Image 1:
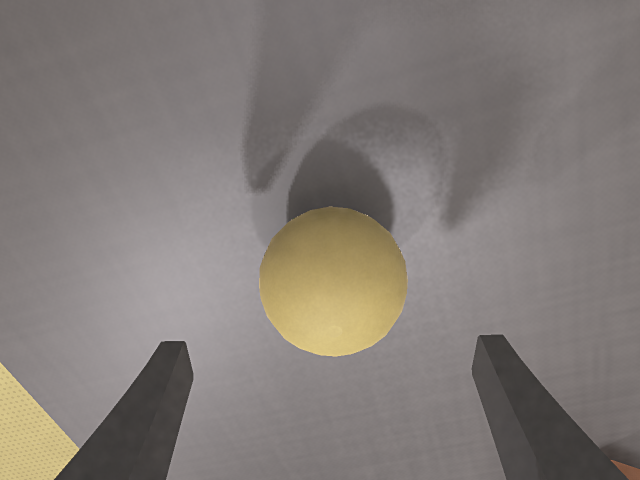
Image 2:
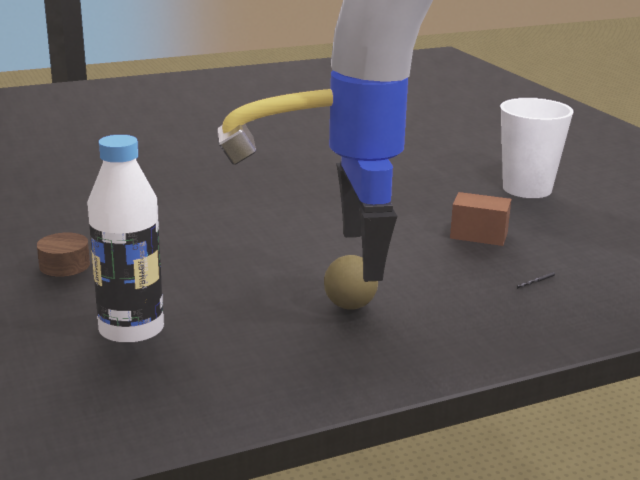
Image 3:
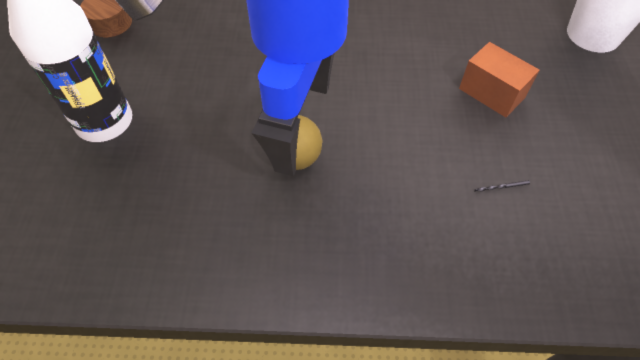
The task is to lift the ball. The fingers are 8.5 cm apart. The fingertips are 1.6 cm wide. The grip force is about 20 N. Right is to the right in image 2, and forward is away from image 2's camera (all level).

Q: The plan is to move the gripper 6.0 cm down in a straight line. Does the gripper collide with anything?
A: Yes
